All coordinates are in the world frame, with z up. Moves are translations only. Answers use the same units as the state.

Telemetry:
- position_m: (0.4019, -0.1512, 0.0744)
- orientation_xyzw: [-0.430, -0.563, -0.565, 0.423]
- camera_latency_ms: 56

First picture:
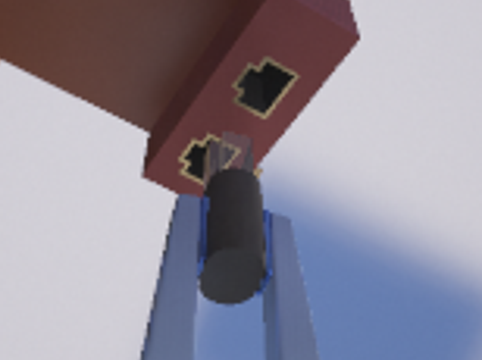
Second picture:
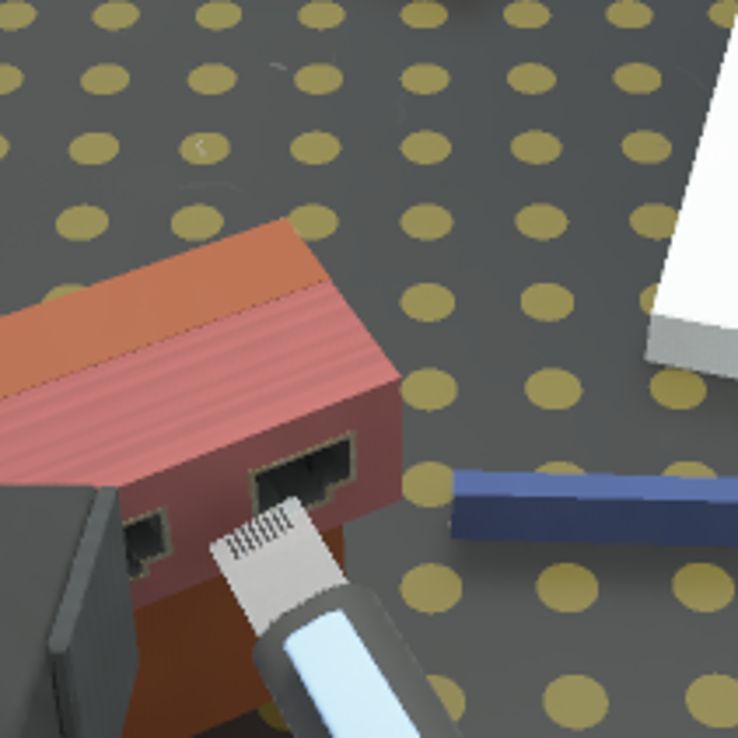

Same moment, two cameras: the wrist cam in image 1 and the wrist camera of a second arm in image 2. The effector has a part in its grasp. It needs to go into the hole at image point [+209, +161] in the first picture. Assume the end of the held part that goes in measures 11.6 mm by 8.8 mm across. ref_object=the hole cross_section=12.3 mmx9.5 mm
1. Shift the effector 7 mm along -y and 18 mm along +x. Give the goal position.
(0.4199, -0.1582, 0.0744)
